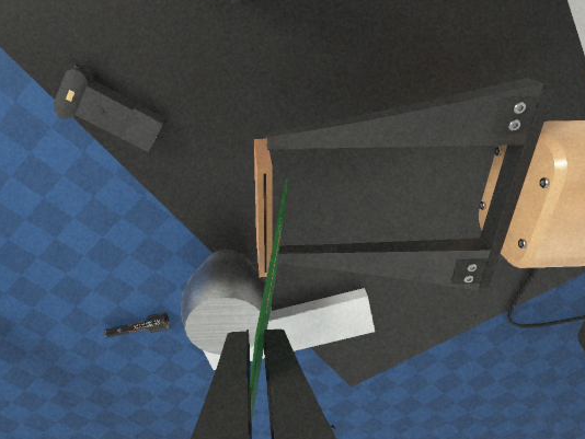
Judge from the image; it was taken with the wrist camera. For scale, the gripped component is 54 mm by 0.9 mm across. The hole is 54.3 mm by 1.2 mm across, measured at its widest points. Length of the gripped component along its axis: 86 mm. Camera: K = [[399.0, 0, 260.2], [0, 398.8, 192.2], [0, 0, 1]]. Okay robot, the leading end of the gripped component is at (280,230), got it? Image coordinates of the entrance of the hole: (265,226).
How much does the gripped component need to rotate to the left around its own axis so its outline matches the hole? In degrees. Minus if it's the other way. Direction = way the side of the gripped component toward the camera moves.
5
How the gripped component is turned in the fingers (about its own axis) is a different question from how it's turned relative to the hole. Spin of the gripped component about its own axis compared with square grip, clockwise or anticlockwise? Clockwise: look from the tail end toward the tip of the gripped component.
clockwise
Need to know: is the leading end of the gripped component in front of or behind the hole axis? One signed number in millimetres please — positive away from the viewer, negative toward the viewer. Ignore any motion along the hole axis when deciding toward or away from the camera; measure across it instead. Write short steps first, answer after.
Tip at (280,230), hole at (265,226)
Gap along the axis ≈ 2.2 mm
Pushed straight in, it lands at (280,228)
Its miss has a component of 3.6 px away from the viewer
Scale that way ≈ 1.81 px/mm
Offset = 3.6 / 1.81 = 2.0 mm
=> 2.0
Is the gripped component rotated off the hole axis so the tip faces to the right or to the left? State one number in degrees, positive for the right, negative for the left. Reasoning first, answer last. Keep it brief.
Tip at (280,230)
50 mm back along its center line: (266,310)
If it were straight, that would be at (294,310)
The difference has a component of 27.6 px to the left
At about 2.85 px/mm, that's 27.6 / 2.85 = 9.7 mm
Its tail end leans asin(9.7 / 50) = 11° that way, so its tip points to the right
=> 11
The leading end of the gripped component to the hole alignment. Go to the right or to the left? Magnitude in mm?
6.7 mm left
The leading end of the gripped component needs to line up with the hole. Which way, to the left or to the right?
left
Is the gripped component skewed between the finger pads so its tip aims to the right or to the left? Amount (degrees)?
11° right
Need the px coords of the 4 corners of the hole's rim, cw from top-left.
(263,175), (266,175), (267,271), (264,271)
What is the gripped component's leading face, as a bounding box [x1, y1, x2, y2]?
[274, 181, 287, 273]
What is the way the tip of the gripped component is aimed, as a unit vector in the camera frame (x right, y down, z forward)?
[0.14, -0.48, 0.87]
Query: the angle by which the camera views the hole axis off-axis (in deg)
33
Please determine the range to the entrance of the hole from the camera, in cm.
18.5 cm
